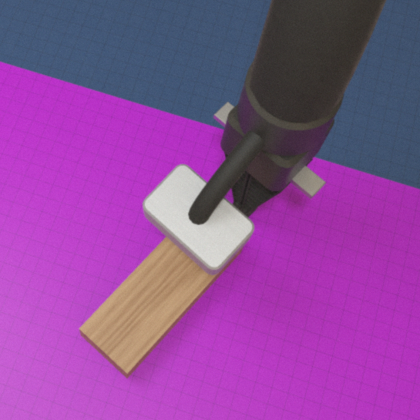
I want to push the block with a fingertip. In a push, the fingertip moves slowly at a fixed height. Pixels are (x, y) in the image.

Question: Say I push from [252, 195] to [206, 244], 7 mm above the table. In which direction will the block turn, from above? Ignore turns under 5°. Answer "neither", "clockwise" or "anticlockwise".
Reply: neither
